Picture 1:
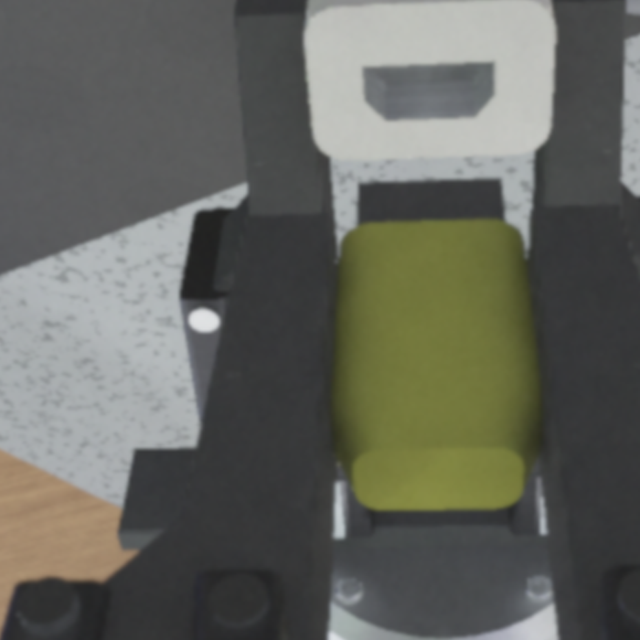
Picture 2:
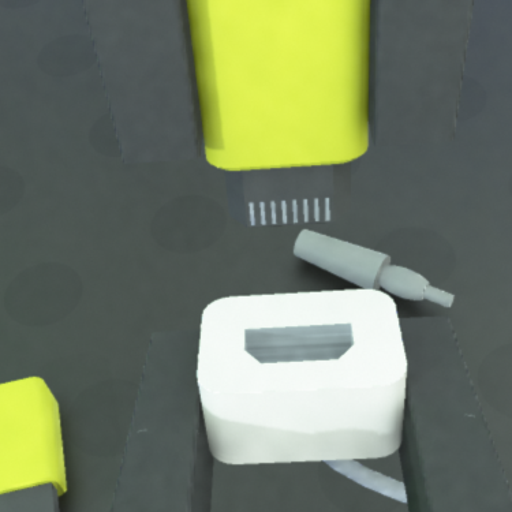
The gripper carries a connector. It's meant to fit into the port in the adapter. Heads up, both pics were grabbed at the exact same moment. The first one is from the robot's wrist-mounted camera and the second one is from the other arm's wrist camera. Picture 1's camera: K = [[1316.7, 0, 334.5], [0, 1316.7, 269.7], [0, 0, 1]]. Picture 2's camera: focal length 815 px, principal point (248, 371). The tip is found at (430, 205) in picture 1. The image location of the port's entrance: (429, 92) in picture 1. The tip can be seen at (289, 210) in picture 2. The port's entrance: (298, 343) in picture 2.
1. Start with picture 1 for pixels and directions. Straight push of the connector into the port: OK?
Yes. It's lined up and straight, so slide it straight in.
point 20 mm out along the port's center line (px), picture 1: (431, 183)
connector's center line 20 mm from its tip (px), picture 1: (433, 320)
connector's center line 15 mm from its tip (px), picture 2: (284, 107)
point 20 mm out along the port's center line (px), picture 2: (293, 236)
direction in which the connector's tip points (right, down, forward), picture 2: [0.08, 0.74, 0.67]
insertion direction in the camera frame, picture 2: [0.08, 0.74, 0.67]
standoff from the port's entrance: 24.4 mm
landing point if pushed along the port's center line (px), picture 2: (296, 343)
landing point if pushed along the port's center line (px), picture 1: (427, 92)
